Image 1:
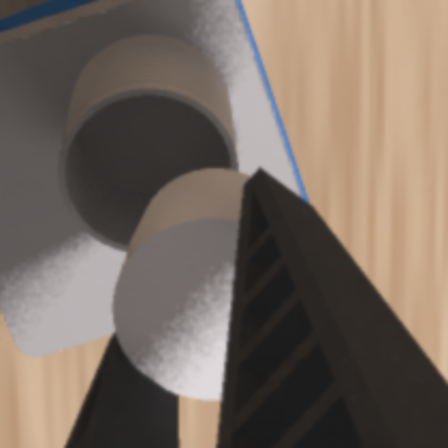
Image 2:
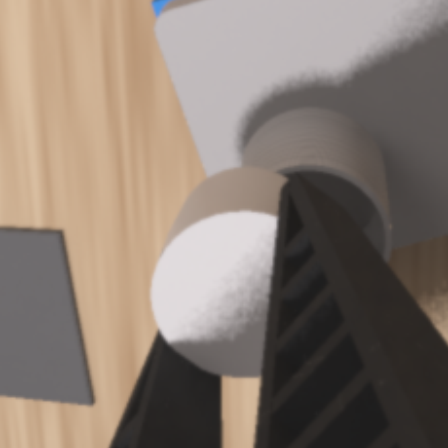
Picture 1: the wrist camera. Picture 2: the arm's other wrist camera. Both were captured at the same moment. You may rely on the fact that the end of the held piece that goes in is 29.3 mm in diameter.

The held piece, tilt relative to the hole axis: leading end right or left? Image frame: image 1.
Right
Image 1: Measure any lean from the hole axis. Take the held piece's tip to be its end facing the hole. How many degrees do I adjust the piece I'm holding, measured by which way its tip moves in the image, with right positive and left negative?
-3°
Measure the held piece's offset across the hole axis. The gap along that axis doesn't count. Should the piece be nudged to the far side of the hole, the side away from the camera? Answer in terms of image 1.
No
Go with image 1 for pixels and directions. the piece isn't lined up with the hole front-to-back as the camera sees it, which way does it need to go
forward, toward the camera
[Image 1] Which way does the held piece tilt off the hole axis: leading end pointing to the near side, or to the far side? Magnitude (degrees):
0°
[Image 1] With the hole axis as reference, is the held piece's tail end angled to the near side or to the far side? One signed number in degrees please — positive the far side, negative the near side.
0
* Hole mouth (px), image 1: (148, 173)
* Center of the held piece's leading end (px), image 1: (216, 238)
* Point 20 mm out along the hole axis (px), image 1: (146, 226)
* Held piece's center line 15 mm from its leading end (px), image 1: (215, 284)
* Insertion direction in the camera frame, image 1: [-0.03, -0.26, 0.97]
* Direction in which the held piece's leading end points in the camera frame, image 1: [0.02, -0.26, 0.97]
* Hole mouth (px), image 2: (310, 239)
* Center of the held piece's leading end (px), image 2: (247, 231)
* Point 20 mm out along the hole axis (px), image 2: (308, 294)
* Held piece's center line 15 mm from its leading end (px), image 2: (245, 272)
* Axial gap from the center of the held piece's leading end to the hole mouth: 10.9 mm
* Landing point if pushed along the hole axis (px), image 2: (251, 204)
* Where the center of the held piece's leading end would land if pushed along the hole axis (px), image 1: (214, 209)
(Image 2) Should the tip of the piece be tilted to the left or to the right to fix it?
The tip should be tilted to the right.
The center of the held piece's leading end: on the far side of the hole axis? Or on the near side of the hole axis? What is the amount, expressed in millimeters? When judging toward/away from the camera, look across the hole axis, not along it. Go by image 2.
6.3 mm to the near side
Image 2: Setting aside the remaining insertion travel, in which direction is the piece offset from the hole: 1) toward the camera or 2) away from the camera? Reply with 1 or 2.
1
